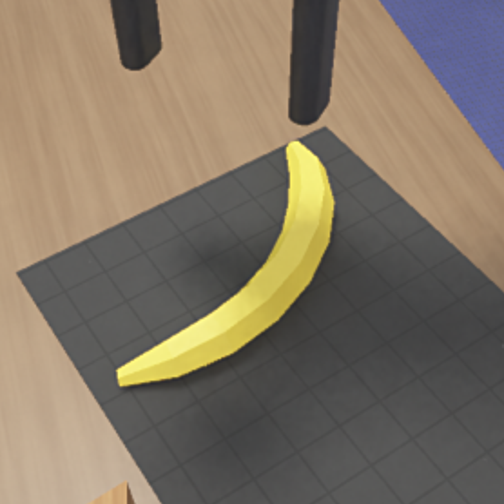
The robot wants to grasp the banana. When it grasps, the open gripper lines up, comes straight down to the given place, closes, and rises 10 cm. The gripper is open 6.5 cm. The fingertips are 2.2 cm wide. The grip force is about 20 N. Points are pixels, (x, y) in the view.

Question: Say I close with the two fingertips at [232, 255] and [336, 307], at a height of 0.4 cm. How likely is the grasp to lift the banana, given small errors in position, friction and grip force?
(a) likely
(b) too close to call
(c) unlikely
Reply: a
